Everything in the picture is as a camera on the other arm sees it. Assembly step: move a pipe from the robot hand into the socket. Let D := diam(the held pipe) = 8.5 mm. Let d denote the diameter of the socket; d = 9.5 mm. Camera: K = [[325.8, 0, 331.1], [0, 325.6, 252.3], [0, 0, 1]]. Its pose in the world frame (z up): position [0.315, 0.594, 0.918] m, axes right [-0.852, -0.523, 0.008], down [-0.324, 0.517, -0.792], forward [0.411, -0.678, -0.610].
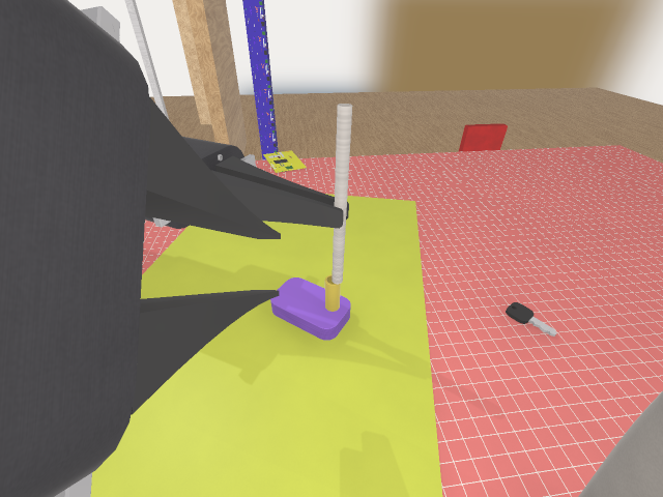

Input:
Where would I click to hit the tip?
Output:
(337, 280)
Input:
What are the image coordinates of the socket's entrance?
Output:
(332, 279)
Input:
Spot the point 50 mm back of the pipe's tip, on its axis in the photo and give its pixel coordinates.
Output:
(339, 227)
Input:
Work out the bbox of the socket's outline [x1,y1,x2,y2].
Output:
[326, 275, 338, 283]
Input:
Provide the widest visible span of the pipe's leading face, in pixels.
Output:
11 px
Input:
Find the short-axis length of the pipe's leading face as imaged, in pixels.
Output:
7 px
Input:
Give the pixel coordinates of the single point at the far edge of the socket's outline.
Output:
(332, 275)
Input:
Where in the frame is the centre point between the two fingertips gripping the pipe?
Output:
(345, 215)
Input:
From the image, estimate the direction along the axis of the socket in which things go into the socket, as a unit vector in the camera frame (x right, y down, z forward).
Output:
[-0.01, 0.79, 0.61]
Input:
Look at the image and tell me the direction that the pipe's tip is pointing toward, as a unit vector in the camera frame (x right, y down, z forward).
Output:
[-0.02, 0.80, 0.60]
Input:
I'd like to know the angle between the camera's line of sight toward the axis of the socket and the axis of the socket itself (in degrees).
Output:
48°
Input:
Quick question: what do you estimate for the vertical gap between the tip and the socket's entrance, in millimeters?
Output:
1.3 mm
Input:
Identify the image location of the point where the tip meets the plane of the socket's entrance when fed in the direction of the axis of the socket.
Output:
(337, 281)
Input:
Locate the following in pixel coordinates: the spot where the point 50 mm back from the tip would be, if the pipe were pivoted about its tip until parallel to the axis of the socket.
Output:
(338, 227)
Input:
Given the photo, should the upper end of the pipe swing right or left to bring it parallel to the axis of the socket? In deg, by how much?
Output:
left, 1°
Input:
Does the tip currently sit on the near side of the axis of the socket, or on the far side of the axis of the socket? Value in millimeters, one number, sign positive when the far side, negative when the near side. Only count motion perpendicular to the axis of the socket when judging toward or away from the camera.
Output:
-2.3
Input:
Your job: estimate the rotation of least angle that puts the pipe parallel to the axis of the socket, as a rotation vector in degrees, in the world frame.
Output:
[-1, 0, 0]
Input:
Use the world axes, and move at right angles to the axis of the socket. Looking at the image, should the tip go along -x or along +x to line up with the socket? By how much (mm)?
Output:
+x, 4.3 mm
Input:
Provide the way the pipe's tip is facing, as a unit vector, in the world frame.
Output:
[0.00, 0.02, -1.00]
